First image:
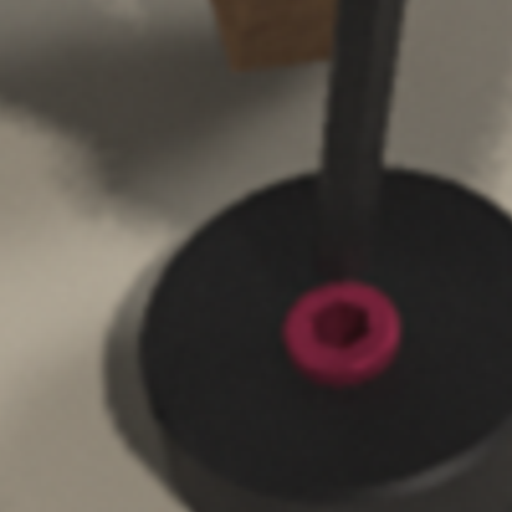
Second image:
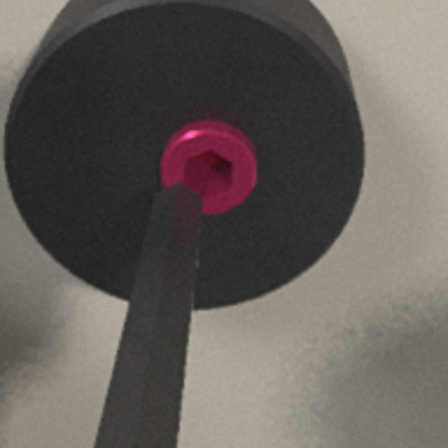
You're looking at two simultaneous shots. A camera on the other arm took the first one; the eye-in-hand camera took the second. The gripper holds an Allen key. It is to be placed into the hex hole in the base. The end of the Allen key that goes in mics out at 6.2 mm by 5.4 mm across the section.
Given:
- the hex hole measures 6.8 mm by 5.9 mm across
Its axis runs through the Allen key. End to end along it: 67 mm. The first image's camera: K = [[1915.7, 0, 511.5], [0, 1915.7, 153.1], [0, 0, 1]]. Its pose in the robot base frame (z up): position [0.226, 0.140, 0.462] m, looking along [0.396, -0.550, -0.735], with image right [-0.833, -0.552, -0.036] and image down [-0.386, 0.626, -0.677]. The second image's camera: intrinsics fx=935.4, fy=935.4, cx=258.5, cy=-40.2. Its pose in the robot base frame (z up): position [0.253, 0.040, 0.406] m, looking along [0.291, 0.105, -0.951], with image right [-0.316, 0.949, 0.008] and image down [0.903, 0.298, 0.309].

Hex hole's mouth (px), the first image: (340, 324)
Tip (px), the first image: (339, 262)
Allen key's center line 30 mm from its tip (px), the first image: (363, 64)
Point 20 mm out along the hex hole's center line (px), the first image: (318, 194)
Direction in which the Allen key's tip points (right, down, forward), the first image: [-0.14, 0.63, 0.77]
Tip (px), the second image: (178, 206)
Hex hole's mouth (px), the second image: (208, 174)
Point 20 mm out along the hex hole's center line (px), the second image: (199, 281)
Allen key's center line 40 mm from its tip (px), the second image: (140, 428)
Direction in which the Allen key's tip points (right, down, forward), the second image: [-0.02, -0.13, 0.99]
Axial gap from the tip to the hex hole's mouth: 6.1 mm
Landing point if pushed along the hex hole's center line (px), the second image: (182, 178)
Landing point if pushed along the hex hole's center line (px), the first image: (345, 300)

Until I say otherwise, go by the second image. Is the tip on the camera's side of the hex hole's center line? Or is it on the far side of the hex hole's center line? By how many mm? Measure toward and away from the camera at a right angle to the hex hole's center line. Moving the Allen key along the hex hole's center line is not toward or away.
Far side, 0.9 mm

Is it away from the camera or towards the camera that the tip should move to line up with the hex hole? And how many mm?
Towards, 0.9 mm

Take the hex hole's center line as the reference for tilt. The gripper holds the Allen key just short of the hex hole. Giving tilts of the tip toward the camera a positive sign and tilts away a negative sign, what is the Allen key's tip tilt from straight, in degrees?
-11°

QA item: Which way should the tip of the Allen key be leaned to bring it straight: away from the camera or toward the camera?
The tip should be leaned 11° toward the camera.

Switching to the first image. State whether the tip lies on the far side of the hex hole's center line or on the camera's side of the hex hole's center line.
Far side
